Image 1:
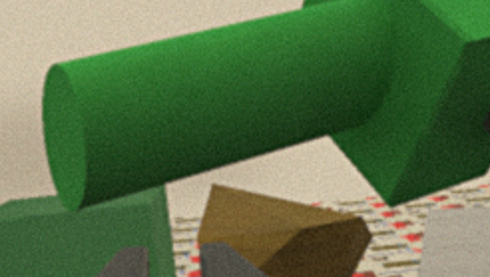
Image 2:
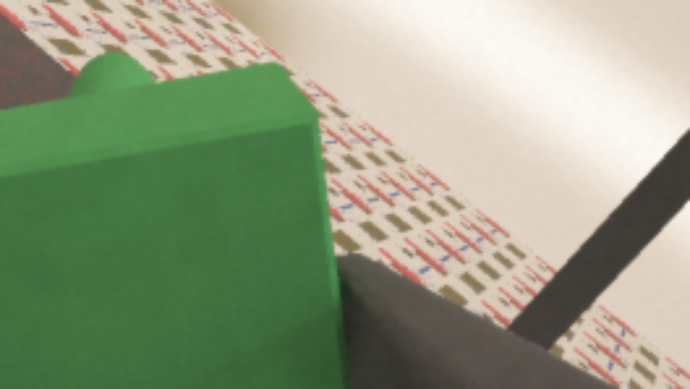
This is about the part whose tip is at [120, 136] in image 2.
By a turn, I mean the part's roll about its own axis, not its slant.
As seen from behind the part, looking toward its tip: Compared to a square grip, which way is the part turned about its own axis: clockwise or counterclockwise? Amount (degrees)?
Counterclockwise, 7°
